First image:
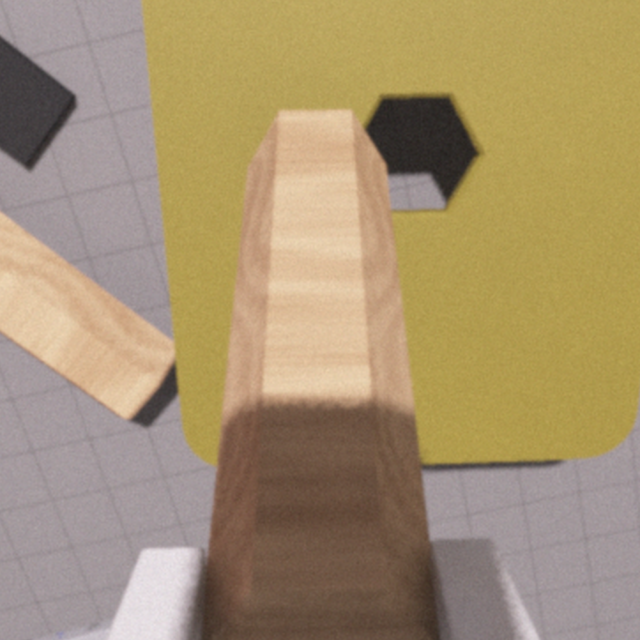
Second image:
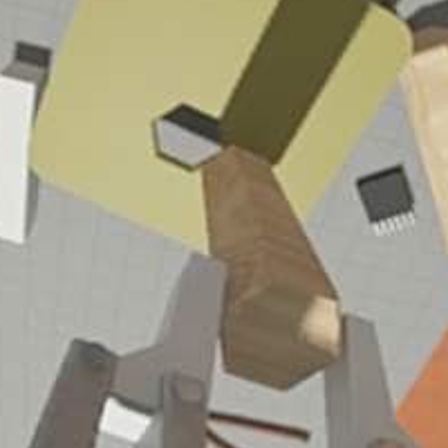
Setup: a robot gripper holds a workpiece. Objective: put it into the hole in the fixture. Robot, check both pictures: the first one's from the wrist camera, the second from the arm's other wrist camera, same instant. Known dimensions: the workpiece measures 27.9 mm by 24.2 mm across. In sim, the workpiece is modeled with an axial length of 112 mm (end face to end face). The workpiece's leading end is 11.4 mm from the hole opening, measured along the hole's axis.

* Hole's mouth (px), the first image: (415, 157)
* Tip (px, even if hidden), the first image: (316, 163)
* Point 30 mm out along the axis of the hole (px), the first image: (433, 187)
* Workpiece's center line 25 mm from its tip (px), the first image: (317, 232)
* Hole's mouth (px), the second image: (187, 138)
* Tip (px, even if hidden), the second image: (235, 181)
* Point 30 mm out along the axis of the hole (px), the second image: (174, 181)
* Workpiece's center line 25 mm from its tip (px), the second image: (241, 202)
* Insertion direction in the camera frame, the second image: [0.00, -0.46, 0.89]
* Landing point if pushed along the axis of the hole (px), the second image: (237, 165)
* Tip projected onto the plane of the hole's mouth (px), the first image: (315, 153)
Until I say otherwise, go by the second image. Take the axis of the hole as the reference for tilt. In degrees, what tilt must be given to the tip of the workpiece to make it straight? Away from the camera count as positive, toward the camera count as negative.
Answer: -18°
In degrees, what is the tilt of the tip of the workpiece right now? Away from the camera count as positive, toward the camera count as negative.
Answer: +18°
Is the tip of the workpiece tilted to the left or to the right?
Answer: The tip is tilted to the left.
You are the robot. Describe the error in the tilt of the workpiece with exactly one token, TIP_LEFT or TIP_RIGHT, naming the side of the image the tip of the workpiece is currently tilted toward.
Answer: TIP_LEFT
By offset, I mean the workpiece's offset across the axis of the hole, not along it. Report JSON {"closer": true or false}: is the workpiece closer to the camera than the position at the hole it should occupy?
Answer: {"closer": false}
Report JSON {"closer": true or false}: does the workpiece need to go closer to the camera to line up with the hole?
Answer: {"closer": true}
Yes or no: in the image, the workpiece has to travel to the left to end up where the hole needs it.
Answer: Yes
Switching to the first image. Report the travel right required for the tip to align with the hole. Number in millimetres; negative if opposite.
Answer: +21.4
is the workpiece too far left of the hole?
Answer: yes
